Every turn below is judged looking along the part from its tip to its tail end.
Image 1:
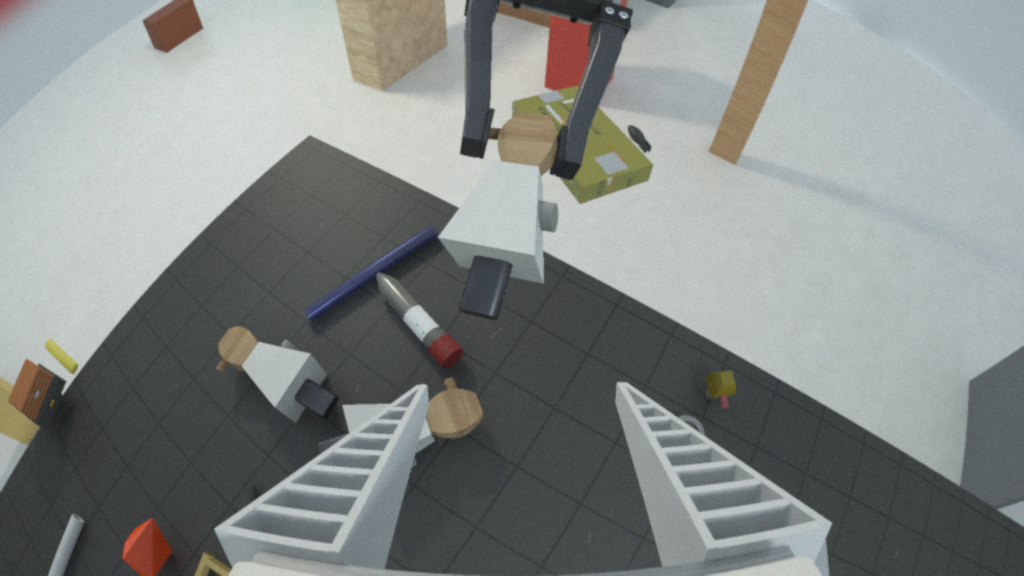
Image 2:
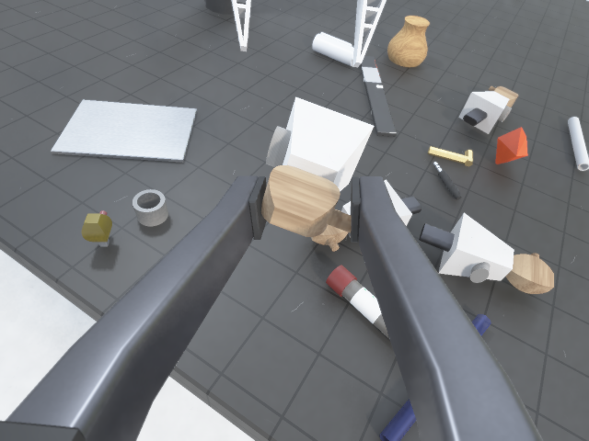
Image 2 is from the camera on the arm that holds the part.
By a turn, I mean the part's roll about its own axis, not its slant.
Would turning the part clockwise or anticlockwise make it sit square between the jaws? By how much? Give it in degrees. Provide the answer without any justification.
Clockwise, 20°
